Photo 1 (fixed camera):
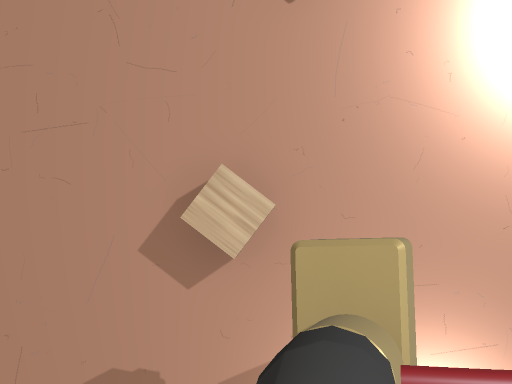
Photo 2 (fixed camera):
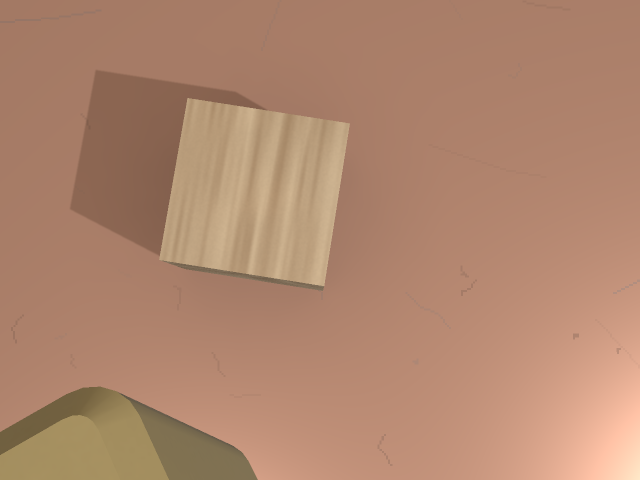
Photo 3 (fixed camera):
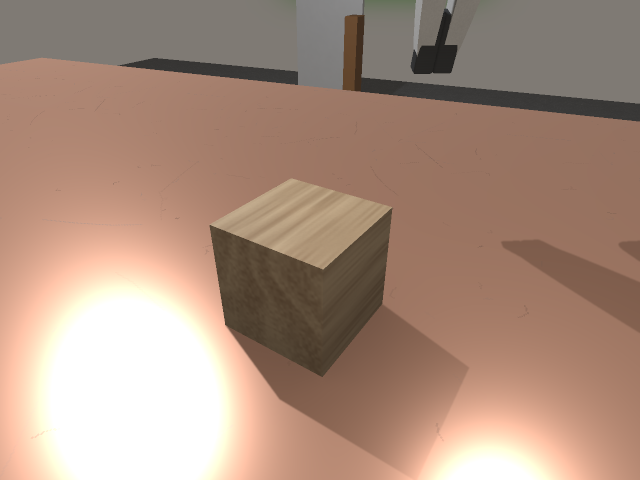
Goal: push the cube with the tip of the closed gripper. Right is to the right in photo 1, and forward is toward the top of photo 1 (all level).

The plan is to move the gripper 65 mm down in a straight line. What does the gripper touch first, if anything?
Nothing
